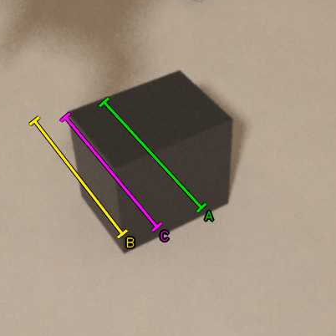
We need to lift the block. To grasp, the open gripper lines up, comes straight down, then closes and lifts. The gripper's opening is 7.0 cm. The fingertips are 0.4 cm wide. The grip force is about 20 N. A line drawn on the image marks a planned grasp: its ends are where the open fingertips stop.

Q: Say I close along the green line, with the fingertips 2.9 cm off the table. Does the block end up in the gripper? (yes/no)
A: yes
